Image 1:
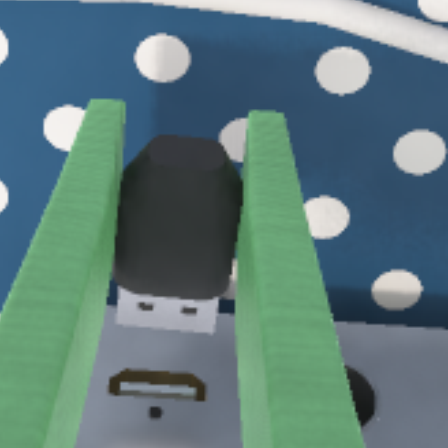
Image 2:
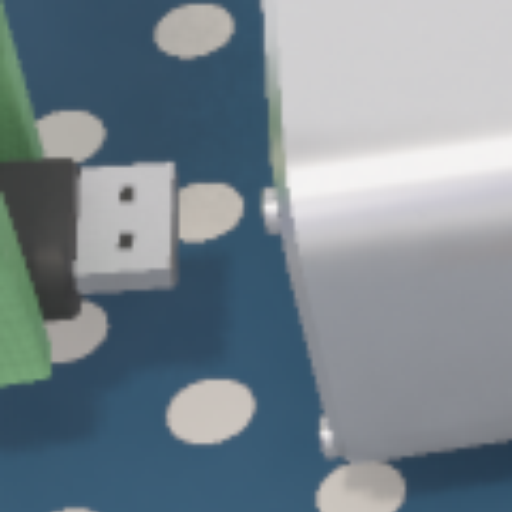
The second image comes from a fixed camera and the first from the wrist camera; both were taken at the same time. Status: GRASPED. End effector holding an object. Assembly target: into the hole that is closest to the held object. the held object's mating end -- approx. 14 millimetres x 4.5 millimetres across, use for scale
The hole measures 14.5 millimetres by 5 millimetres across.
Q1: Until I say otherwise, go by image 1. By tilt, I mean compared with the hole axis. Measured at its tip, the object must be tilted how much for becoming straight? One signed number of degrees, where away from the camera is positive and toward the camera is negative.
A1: -5°
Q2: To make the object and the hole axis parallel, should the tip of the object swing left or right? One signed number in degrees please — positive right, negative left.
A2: 2
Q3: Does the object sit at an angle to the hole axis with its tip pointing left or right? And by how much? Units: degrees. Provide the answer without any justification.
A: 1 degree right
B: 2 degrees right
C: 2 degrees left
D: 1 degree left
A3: C
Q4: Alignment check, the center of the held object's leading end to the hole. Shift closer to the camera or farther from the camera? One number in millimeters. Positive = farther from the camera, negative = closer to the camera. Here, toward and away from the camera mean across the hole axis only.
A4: -0.2
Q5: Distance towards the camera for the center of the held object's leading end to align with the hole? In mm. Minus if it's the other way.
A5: 0.2
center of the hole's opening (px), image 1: (157, 384)
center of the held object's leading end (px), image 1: (165, 317)
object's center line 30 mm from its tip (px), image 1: (186, 155)
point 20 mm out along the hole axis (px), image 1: (166, 277)
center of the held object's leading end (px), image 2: (175, 230)
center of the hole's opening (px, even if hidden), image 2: (309, 212)
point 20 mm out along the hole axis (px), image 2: (95, 243)
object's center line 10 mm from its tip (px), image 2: (66, 238)
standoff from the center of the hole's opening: 12.5 mm
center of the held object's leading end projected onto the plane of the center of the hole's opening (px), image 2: (309, 211)
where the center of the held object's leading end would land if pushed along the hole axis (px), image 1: (160, 383)
